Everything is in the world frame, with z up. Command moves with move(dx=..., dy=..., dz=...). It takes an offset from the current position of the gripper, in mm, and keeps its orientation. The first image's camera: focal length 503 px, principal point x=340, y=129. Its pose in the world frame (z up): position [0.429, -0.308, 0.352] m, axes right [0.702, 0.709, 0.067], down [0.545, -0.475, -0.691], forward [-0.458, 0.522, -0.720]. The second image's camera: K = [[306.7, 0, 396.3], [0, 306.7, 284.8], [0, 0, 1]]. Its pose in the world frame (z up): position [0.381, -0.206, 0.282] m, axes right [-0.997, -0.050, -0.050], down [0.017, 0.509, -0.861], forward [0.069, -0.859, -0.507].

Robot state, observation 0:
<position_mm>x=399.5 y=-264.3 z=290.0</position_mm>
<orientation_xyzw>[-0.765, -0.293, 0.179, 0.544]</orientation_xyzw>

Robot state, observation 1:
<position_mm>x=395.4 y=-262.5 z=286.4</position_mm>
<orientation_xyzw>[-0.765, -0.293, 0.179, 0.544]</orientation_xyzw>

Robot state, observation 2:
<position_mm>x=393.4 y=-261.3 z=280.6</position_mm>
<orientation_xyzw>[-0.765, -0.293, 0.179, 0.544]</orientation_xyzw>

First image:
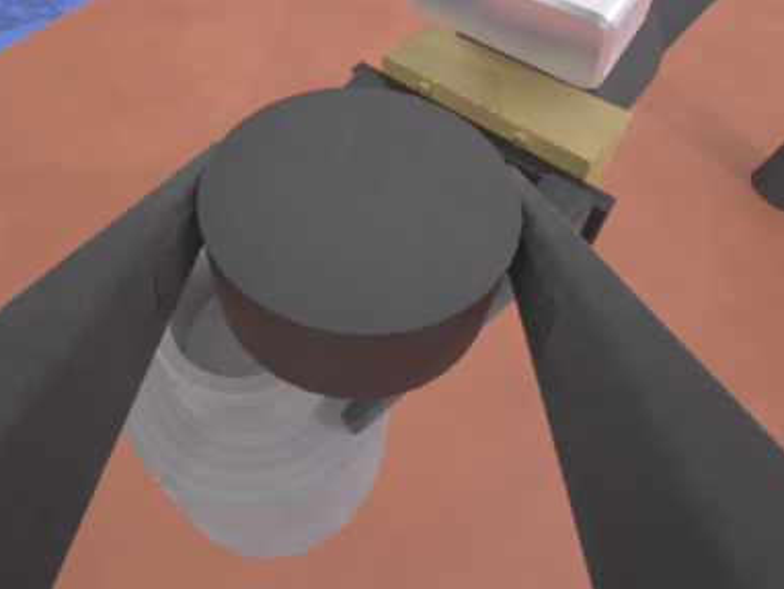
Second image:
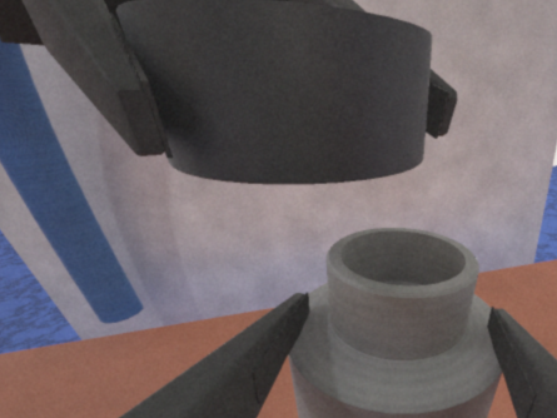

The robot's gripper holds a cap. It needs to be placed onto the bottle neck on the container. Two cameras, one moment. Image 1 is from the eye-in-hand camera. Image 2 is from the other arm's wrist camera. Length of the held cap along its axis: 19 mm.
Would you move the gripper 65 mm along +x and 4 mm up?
move(dx=65.0, dy=0.0, dz=4.0)
